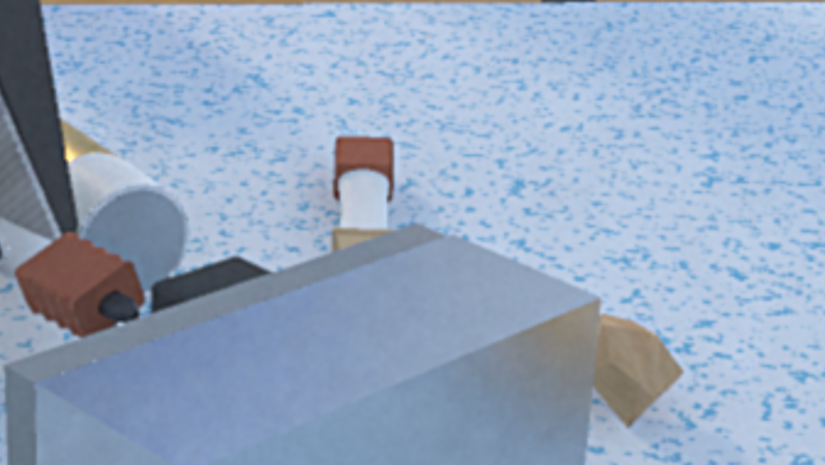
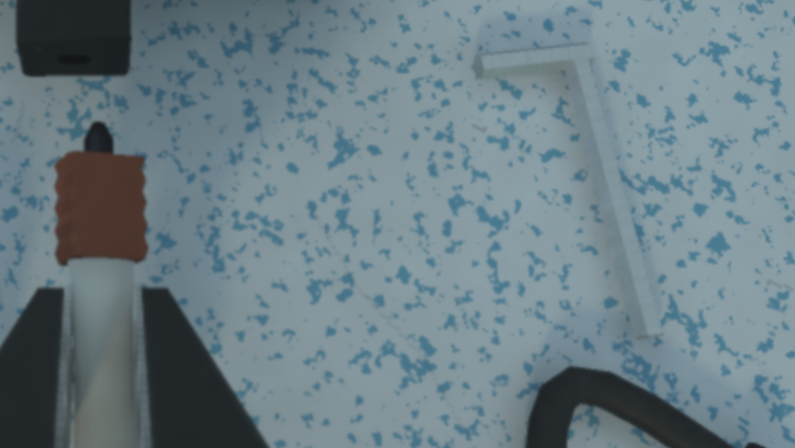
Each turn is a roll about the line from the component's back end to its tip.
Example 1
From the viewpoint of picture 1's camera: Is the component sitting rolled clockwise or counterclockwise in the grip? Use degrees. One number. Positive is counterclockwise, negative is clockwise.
20.1

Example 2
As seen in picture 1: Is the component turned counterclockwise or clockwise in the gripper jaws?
counterclockwise

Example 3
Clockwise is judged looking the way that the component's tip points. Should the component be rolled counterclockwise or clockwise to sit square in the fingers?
counterclockwise

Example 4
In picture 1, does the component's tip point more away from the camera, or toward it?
toward

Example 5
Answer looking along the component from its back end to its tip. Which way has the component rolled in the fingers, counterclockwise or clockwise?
clockwise
